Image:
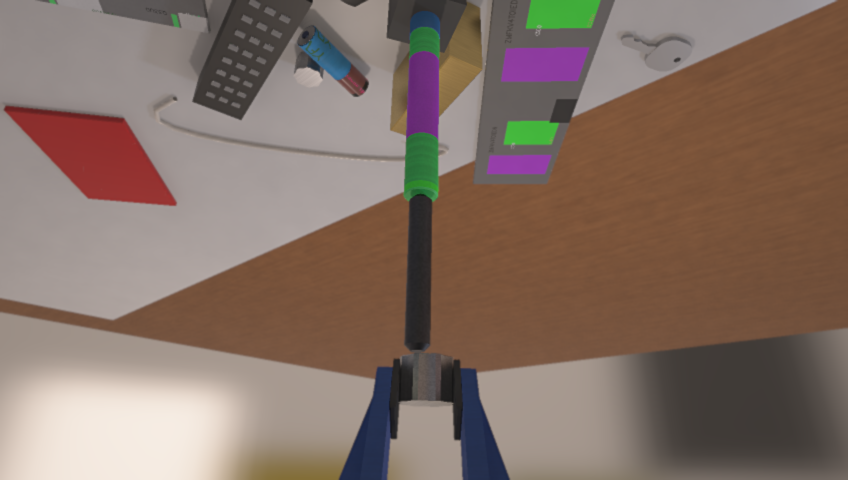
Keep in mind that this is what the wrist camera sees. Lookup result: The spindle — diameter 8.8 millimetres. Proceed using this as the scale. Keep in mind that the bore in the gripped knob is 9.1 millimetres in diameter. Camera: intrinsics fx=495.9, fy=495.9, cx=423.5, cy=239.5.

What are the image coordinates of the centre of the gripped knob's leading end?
(426, 358)
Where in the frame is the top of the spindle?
(417, 351)
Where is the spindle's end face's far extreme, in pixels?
(417, 352)
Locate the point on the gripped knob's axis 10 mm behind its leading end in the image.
(426, 391)
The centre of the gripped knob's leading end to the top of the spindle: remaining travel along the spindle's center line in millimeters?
3.4 mm
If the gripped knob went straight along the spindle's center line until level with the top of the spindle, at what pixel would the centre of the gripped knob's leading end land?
(426, 347)
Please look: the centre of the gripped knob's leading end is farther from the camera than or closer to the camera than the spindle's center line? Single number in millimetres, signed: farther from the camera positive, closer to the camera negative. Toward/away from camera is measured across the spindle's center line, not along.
-6.2
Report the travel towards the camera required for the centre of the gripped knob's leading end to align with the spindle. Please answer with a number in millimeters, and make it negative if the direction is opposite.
-6.2
